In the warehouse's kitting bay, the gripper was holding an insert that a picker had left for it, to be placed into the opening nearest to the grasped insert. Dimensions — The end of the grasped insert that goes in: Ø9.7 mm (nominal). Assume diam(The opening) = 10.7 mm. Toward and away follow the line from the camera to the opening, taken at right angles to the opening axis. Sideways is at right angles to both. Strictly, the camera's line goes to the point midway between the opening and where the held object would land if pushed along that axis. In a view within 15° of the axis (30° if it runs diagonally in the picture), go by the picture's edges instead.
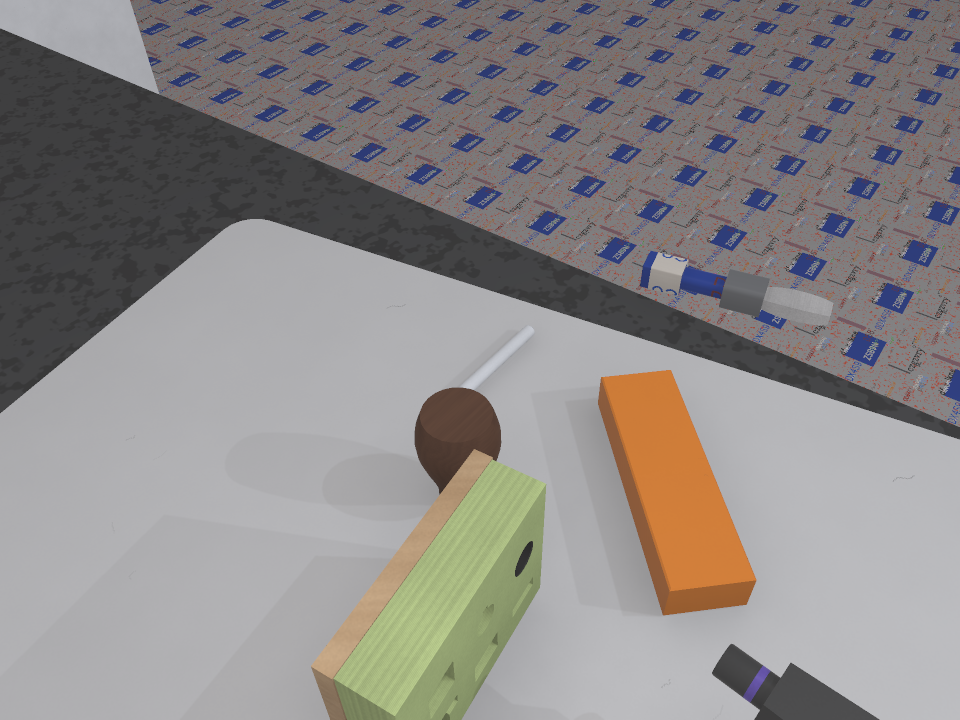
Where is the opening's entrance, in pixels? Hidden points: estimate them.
(524, 558)
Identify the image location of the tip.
(721, 658)
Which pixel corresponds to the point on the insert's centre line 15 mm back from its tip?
(773, 696)
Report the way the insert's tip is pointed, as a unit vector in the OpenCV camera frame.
[-0.75, -0.48, 0.46]
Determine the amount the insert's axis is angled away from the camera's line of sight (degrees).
86
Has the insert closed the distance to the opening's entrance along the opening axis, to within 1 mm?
no
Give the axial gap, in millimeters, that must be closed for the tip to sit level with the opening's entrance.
60 mm
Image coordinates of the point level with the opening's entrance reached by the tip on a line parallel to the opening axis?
(521, 559)
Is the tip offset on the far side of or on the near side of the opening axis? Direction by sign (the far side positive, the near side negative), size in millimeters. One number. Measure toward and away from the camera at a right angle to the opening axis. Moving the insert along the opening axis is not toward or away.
-3
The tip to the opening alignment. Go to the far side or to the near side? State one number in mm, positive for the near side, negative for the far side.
-3
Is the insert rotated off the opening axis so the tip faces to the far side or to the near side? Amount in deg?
4 degrees to the far side
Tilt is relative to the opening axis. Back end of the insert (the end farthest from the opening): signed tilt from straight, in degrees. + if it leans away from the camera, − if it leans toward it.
-4°
